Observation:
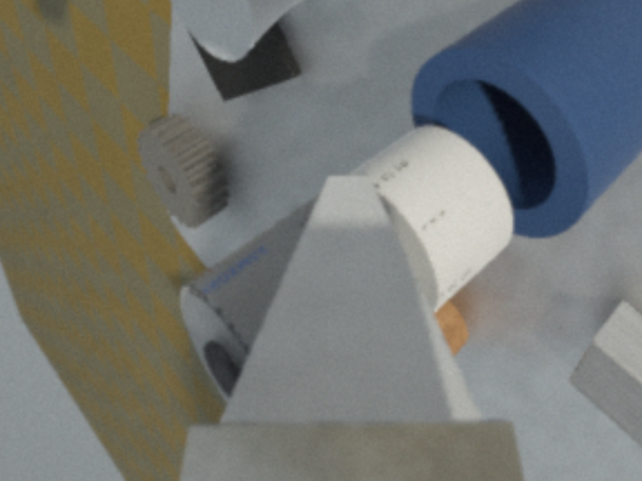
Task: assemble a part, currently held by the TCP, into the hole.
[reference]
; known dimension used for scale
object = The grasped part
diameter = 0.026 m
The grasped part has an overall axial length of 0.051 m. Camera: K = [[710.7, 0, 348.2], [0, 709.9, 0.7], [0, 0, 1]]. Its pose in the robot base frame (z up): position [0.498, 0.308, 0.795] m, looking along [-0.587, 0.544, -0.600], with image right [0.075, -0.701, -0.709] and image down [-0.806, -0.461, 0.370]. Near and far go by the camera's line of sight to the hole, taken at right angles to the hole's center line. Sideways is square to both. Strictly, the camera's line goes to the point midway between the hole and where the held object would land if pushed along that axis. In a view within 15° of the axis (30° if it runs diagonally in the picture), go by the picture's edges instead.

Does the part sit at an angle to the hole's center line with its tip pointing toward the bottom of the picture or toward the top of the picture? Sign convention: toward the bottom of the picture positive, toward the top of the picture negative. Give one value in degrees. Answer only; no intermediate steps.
2
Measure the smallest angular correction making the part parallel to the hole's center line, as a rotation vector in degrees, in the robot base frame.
[2, 0, 0]
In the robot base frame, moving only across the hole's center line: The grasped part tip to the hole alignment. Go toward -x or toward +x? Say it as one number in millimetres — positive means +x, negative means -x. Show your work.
Move toward the bottom of the picture ≈ -1.9 mm, along [-0.38, -0.92, 0.00]
Move away from the viewer ≈ -7.5 mm, along [-0.92, 0.38, 0.00]
x: -1.9 × -0.38 + -7.5 × -0.92 = 7.6 mm
Answer: 7.6
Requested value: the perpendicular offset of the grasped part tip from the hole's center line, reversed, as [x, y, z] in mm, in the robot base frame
[7.6, -1.1, 0.0]
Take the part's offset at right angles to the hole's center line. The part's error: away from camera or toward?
Away from the camera.
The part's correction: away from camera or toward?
Toward the camera.
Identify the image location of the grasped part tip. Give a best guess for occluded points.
(455, 188)
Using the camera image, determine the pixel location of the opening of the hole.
(490, 144)
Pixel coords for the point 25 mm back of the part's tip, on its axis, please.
(355, 267)
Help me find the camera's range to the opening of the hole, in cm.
13.4 cm
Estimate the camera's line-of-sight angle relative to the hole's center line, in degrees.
50
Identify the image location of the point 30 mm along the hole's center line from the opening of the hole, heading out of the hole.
(377, 239)
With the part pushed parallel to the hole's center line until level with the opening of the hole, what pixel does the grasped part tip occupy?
(478, 169)
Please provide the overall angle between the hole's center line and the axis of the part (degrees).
2
